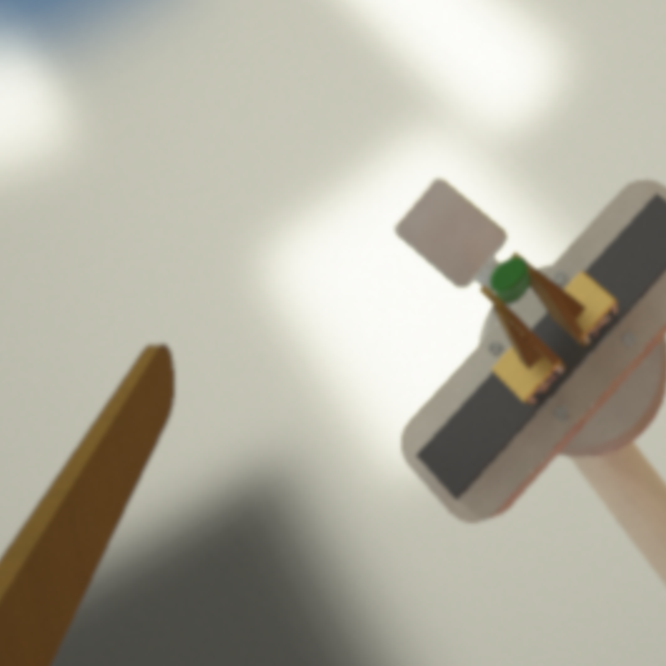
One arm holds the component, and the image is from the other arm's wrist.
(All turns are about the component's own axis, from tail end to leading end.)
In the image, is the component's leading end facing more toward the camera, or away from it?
Toward
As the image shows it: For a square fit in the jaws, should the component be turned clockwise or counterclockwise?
Counterclockwise
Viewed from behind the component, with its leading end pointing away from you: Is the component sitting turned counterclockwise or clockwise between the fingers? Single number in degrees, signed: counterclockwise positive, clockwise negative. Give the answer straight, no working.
6
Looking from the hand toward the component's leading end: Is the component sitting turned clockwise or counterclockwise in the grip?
Counterclockwise
